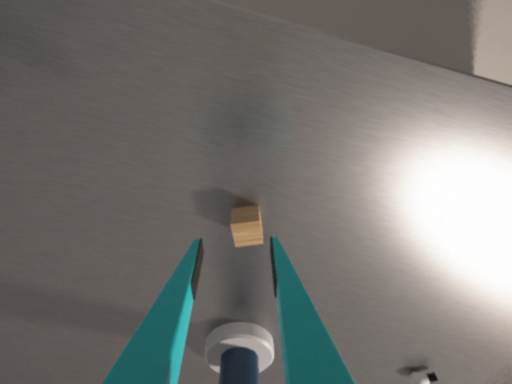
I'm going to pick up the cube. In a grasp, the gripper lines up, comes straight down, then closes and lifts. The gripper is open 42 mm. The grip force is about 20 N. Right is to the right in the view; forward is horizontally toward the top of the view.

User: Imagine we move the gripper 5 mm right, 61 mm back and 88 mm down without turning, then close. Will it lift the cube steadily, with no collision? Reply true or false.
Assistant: true
